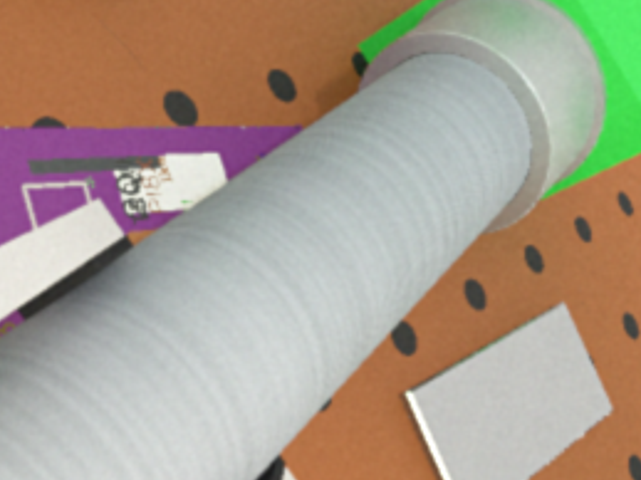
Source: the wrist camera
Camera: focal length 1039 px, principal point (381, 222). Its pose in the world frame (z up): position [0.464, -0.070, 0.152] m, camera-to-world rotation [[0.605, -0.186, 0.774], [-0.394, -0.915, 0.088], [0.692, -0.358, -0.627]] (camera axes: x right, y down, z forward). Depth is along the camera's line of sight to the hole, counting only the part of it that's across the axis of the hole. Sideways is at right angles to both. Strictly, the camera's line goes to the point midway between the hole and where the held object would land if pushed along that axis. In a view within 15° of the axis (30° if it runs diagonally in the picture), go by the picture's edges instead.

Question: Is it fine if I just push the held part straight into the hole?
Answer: Yes. It's lined up and straight, so slide it straight in.
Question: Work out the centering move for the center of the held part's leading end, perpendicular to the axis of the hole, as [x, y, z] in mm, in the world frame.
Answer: [0.0, 0.0, -0.4]
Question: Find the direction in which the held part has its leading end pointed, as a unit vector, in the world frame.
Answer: [0.96, 0.27, 0.00]
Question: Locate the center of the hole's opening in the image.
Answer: (448, 137)
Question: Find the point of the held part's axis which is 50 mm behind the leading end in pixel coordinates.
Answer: (330, 240)
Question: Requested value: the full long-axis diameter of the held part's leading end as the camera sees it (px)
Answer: 174 px
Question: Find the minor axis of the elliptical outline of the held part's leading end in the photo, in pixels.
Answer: 145 px
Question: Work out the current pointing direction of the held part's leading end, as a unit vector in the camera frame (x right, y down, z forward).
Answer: [0.47, -0.43, 0.77]
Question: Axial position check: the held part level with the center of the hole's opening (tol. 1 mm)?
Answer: yes
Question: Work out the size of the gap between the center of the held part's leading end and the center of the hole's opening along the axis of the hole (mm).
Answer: 0.2 mm
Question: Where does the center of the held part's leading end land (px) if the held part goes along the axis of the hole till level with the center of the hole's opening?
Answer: (449, 136)
